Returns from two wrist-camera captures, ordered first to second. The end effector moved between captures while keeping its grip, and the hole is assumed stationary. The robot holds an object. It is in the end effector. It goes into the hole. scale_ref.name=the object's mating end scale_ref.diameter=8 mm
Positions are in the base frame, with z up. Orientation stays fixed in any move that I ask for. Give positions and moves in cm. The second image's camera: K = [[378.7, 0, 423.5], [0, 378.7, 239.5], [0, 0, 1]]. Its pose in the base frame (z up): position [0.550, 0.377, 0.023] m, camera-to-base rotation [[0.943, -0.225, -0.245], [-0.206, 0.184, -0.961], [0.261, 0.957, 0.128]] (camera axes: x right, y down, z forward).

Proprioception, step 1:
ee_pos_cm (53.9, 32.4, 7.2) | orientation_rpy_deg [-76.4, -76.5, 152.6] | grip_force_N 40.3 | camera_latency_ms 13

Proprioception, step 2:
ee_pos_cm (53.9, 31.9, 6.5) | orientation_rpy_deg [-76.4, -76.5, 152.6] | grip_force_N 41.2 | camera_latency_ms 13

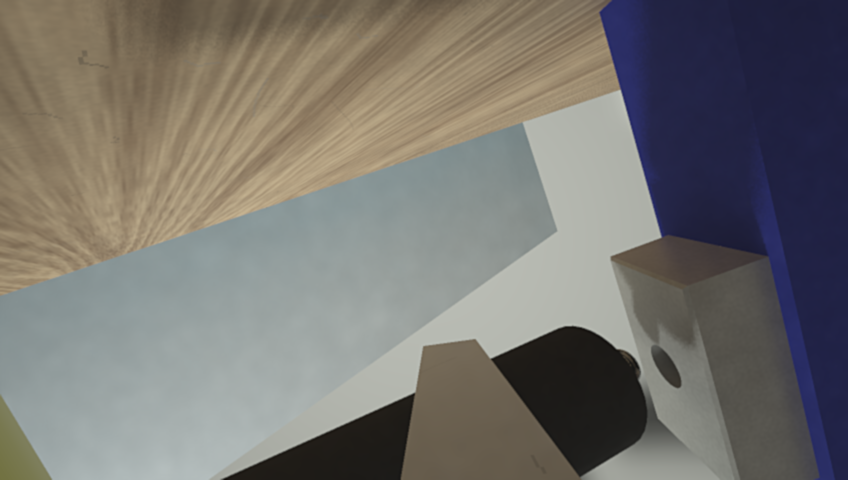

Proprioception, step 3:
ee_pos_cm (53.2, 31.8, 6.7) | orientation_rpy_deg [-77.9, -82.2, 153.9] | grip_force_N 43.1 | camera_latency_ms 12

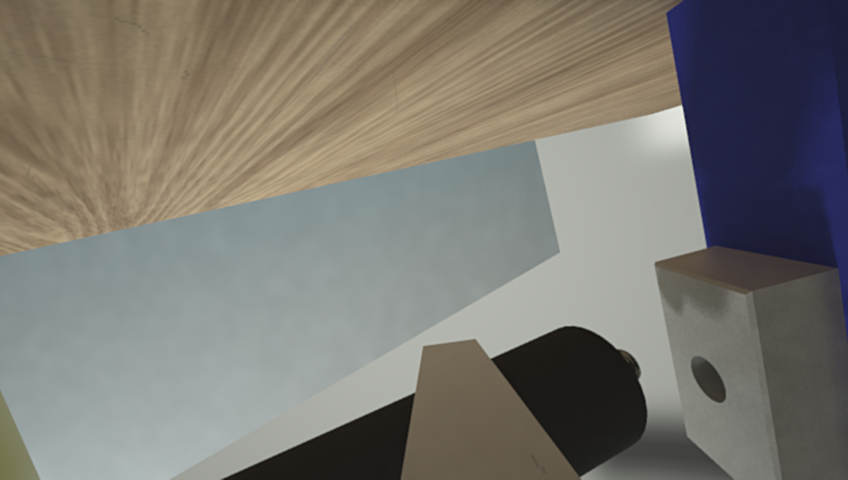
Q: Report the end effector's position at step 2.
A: (53.9, 31.9, 6.5)
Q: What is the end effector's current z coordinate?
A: 6.7 cm
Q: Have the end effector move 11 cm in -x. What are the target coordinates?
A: (42.2, 31.8, 6.7)
